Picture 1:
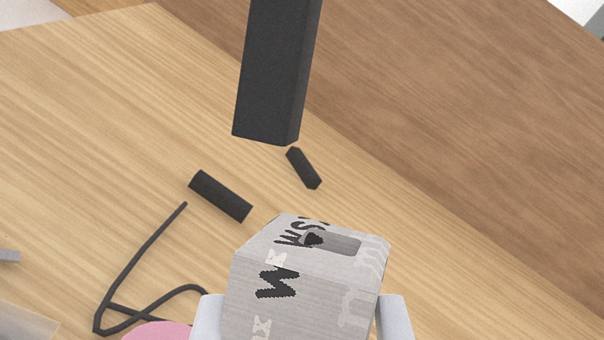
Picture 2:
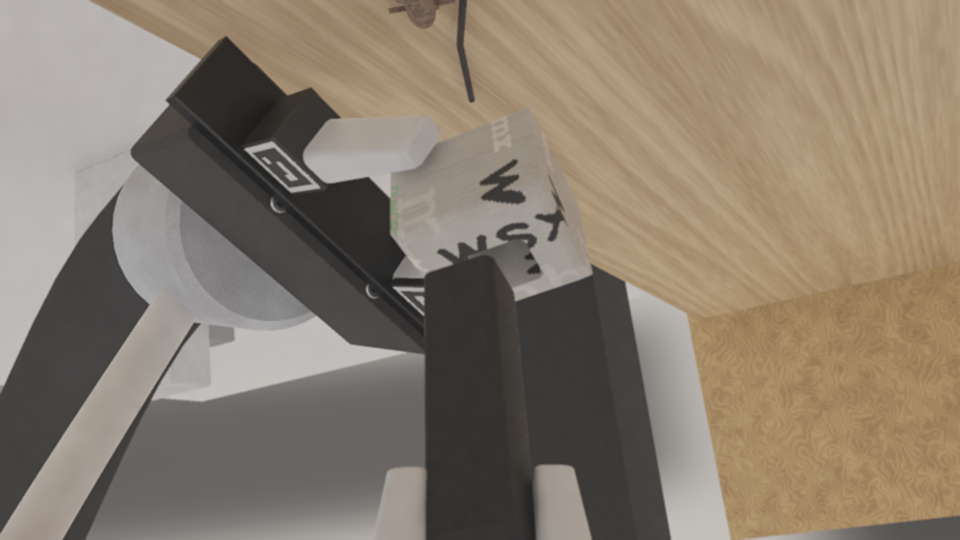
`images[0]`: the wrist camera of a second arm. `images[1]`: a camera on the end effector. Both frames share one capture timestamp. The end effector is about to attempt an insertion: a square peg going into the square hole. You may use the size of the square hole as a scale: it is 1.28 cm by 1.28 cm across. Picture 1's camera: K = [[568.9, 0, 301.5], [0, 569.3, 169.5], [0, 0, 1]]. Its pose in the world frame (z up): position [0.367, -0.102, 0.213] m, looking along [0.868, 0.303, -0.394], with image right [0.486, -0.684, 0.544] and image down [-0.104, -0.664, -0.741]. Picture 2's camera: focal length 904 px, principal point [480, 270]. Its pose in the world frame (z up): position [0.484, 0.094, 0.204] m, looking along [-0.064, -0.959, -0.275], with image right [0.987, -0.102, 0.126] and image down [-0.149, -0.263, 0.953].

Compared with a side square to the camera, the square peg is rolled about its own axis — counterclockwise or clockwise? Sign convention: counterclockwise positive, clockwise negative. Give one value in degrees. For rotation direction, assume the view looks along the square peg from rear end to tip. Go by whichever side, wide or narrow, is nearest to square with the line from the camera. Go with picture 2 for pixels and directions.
21.1
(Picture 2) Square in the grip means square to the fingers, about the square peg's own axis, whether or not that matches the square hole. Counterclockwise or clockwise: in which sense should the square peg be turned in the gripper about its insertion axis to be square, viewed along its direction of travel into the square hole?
Clockwise
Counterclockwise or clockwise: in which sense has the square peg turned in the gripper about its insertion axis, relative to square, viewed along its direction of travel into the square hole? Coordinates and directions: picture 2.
Counterclockwise
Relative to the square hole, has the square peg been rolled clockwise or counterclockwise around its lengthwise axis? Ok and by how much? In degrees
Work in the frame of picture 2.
clockwise, 1.3°
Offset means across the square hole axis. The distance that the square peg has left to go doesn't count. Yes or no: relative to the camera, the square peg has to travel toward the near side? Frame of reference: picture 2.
No
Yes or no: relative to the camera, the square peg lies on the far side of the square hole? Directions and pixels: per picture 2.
No
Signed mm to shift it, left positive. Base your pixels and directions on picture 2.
-6.6 mm
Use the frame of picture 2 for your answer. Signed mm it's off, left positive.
6.6 mm
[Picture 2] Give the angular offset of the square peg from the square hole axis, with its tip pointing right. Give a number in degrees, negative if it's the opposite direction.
1.3
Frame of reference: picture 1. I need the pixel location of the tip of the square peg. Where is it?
[265, 137]
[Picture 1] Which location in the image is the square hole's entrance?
[330, 241]
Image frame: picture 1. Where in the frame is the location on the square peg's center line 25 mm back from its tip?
[284, 21]
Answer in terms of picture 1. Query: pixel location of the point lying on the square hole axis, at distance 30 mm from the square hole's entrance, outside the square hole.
[358, 108]
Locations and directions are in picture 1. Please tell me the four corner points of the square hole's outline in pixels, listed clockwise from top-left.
[309, 226], [363, 240], [354, 258], [296, 242]
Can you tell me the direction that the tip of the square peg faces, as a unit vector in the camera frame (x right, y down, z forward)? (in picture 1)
[-0.17, 0.96, 0.24]
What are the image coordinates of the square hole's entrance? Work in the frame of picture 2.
[504, 267]
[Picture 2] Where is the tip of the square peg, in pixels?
[469, 286]
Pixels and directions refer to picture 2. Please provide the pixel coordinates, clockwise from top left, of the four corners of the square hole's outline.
[461, 258], [522, 236], [545, 276], [487, 296]
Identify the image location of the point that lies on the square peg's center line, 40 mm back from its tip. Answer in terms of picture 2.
[480, 502]
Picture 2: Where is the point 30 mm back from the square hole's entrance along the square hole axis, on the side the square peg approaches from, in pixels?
[518, 393]
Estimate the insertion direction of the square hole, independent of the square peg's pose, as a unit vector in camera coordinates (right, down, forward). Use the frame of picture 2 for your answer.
[-0.07, -0.74, 0.67]
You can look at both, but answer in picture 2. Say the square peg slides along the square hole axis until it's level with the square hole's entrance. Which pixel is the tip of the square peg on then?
[463, 206]
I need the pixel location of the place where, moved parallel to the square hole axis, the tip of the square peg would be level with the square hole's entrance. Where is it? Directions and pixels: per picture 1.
[250, 220]
